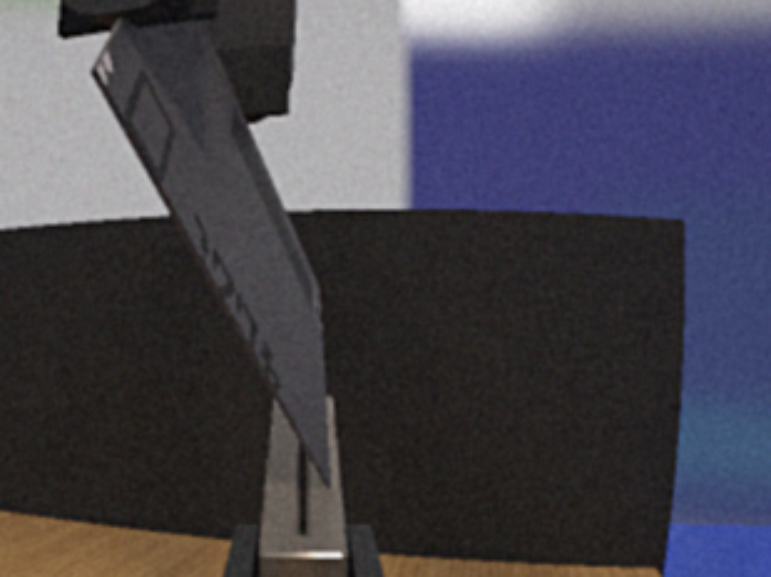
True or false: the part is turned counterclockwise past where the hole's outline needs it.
False
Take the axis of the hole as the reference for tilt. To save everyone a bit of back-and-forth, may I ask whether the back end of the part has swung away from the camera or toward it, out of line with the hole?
Toward
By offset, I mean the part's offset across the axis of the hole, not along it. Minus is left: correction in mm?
-4 mm
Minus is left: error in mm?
4 mm
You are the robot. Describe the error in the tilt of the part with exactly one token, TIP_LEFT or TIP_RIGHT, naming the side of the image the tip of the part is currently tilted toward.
TIP_RIGHT
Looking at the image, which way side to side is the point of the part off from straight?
Right
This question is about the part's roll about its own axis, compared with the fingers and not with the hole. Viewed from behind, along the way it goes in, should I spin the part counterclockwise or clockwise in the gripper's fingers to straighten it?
counterclockwise
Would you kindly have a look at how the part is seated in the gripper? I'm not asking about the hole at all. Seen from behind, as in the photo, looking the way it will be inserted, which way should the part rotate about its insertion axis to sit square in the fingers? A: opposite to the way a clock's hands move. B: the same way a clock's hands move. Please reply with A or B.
A
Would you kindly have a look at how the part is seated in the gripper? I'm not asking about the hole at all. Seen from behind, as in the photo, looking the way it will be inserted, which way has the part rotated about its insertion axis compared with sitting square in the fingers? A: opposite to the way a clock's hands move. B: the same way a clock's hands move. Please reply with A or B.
B
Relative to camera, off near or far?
Far
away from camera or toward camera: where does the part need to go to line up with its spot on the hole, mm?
toward camera, 11 mm
